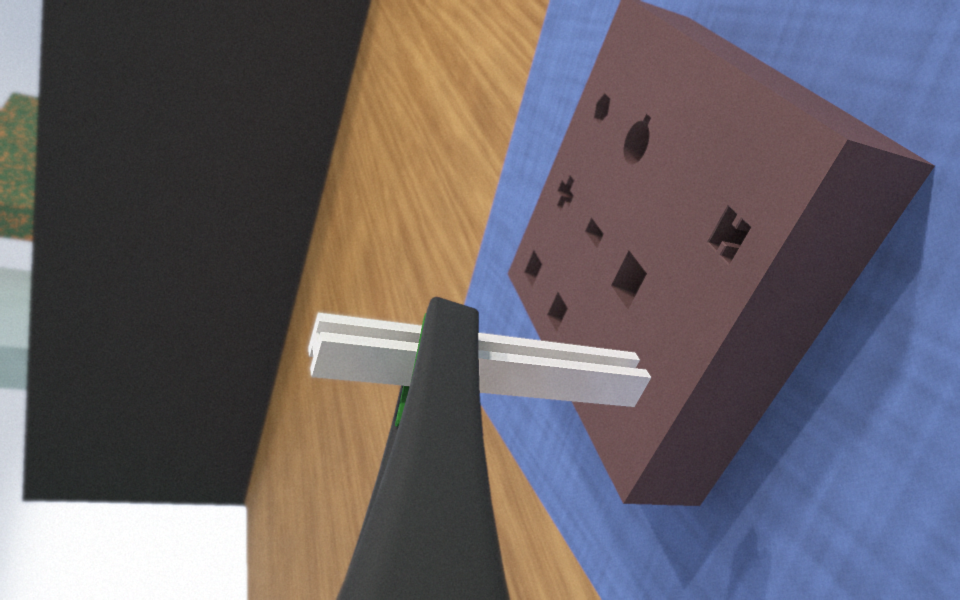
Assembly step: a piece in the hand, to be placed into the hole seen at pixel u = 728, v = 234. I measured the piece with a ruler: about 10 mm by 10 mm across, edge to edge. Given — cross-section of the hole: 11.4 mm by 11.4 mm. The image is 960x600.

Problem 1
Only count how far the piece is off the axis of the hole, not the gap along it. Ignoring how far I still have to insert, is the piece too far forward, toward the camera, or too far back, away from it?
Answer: It's too far back.
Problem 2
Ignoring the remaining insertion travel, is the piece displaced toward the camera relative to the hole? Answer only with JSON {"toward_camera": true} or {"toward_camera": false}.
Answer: {"toward_camera": false}
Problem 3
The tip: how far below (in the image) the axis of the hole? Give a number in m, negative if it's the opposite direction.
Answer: 0.0414
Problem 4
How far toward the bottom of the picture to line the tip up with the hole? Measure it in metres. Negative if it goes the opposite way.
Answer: -0.0414
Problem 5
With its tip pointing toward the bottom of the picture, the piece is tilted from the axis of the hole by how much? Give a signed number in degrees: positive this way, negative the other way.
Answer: 0
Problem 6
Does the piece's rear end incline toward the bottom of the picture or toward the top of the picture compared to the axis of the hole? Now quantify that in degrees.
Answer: 0°
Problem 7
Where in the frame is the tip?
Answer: (634, 379)
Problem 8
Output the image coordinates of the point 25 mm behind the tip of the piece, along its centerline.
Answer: (550, 370)
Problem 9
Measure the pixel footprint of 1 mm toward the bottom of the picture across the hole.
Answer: 3.8
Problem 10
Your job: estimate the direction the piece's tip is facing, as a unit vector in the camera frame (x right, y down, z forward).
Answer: [0.91, 0.13, 0.39]
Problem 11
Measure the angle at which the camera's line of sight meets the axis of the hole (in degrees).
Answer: 50
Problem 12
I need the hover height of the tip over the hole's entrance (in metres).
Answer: 0.0206
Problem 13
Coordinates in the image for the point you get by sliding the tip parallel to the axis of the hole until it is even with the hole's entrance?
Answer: (698, 386)
